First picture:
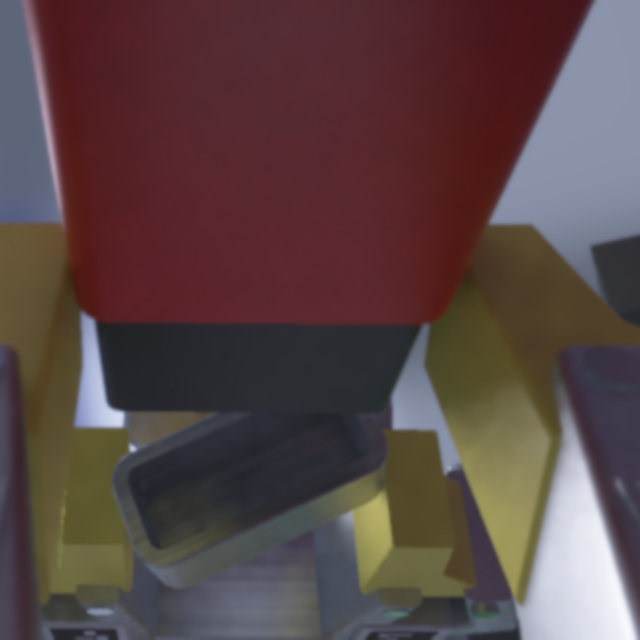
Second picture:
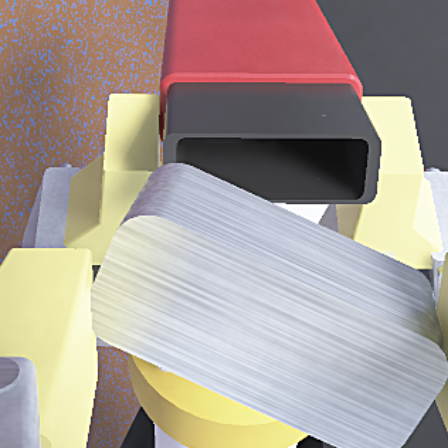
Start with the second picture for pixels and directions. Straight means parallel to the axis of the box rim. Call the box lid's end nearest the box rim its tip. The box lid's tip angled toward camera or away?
away
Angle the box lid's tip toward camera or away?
toward
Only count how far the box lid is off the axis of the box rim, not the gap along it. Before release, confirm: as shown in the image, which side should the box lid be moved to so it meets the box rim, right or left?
Right
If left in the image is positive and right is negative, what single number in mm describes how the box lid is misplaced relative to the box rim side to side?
+2.2 mm
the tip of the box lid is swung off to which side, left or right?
right
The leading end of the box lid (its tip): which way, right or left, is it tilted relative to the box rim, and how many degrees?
Right, 8°
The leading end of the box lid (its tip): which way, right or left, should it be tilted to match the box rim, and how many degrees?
Left, 8°
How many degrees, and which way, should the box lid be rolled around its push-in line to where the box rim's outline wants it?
22° counterclockwise.
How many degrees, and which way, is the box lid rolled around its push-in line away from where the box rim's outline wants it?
22° clockwise.
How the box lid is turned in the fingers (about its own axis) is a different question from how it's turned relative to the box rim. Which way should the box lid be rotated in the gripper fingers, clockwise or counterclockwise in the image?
Counterclockwise
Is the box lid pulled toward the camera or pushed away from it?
pushed
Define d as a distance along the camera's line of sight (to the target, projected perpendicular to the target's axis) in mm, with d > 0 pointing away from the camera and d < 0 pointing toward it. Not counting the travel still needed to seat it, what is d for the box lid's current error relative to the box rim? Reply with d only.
1.5
